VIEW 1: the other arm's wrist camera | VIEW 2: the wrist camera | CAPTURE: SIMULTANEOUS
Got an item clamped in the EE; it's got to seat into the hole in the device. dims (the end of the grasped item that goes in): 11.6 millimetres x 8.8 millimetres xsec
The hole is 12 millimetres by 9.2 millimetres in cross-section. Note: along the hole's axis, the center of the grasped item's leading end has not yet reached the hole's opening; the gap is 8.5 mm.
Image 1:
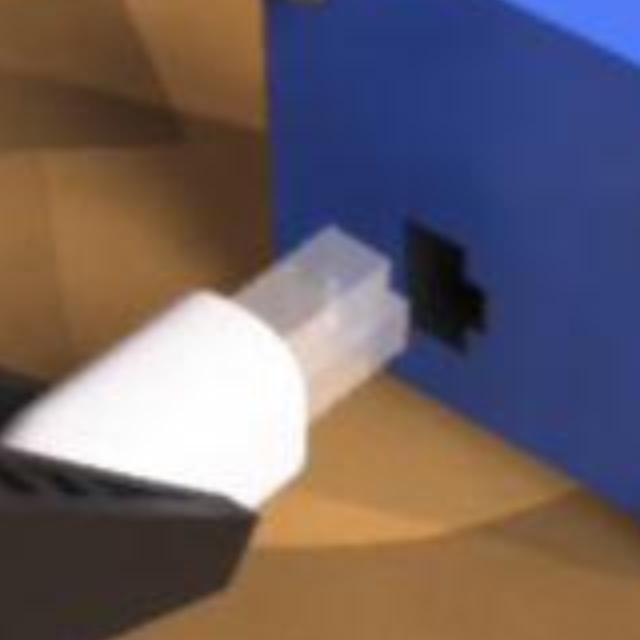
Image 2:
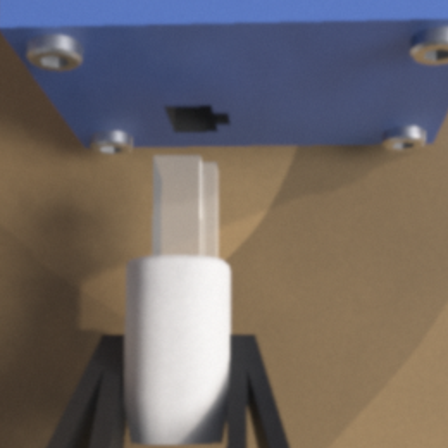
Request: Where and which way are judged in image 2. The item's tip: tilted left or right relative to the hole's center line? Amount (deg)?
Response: 0°
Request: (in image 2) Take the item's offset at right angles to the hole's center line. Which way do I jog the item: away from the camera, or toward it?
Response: away
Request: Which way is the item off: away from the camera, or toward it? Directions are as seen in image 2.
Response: toward
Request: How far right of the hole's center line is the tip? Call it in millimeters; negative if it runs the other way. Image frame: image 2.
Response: -1.7
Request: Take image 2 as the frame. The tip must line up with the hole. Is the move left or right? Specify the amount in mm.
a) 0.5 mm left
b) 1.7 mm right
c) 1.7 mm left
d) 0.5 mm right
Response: b
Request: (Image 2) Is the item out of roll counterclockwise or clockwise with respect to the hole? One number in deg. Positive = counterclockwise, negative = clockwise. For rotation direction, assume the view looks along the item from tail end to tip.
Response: -3
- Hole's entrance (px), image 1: (435,286)
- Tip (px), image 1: (360,293)
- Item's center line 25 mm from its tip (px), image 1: (159,445)
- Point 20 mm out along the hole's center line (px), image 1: (283,403)
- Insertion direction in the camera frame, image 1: [0.64, -0.57, 0.52]
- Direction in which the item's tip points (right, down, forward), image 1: [0.64, -0.57, 0.52]
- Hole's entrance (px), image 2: (192,119)
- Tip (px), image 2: (180,166)
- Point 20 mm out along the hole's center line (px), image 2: (191,247)
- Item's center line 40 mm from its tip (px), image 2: (177,438)
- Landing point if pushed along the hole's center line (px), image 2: (180,110)
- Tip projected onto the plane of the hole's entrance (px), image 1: (424,244)
